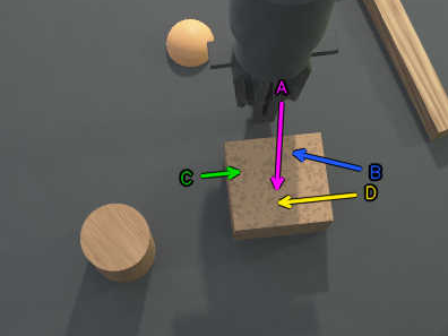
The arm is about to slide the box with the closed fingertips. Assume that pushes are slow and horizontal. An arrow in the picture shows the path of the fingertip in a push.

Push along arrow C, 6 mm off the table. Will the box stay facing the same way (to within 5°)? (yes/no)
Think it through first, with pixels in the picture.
The push goes from (202, 175) to (237, 172).
In the picture, it goes mostly right.
The center of mass is at (276, 187). Projected to the push's height, it's at (275, 191).
The push's line passes above the center of mass.
Pushing right, above the center of mass, turns it clockwise.
Answer: no
